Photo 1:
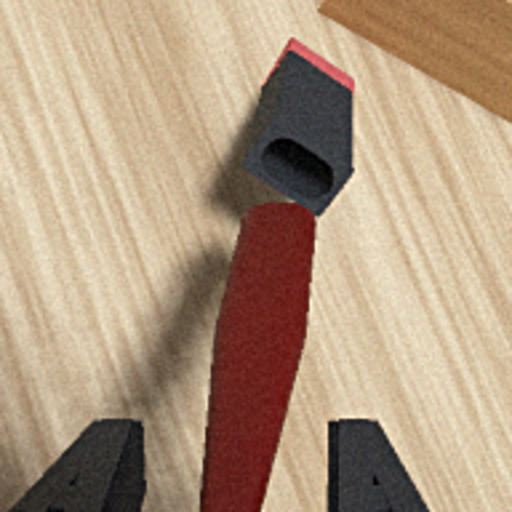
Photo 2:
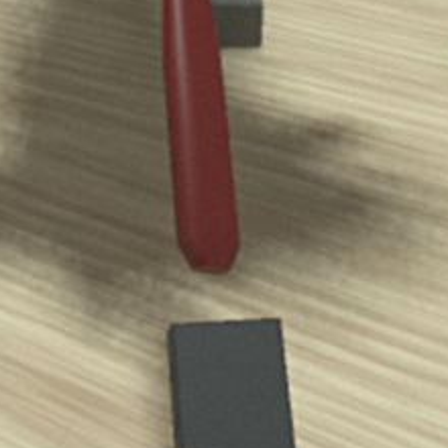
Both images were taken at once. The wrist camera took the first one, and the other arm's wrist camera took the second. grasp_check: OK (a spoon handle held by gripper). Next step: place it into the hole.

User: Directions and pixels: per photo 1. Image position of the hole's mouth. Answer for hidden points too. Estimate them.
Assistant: (298, 168)
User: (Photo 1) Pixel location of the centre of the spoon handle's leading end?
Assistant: (281, 212)
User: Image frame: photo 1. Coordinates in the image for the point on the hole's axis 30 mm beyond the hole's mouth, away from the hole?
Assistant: (288, 246)
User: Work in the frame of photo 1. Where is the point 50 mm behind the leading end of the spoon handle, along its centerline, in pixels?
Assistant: (249, 394)
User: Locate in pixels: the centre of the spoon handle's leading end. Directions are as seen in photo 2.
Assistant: (211, 270)
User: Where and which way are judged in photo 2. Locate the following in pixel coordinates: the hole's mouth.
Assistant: (222, 327)
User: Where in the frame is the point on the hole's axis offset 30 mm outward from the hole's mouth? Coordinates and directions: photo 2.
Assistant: (204, 139)
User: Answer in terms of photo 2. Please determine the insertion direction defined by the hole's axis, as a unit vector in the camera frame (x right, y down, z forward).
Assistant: [0.07, 0.92, -0.38]
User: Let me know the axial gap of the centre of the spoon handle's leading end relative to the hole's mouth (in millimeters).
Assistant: 9.8 mm
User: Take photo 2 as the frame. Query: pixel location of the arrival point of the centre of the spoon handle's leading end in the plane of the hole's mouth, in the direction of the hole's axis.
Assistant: (216, 333)
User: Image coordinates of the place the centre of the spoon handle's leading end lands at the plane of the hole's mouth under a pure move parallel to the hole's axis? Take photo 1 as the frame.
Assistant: (284, 189)
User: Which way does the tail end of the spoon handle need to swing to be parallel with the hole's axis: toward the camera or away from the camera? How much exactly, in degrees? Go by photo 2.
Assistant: toward, 1 degree
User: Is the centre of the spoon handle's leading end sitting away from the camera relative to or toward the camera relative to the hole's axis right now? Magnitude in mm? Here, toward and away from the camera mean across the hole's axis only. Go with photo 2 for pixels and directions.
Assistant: away, 4.3 mm
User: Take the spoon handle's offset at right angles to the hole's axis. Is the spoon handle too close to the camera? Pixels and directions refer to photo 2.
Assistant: No.
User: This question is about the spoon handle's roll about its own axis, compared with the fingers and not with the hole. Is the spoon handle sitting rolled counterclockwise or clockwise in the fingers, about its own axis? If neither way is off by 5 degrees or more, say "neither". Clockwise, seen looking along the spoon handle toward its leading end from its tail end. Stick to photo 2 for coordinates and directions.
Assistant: neither
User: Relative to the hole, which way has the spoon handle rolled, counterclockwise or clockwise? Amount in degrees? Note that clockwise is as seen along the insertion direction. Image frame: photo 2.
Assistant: counterclockwise, 36 degrees
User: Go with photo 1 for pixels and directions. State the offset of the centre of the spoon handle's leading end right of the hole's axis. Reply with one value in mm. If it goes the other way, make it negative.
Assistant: -1.8
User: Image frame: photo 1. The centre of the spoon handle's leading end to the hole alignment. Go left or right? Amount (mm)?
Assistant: right, 1.8 mm
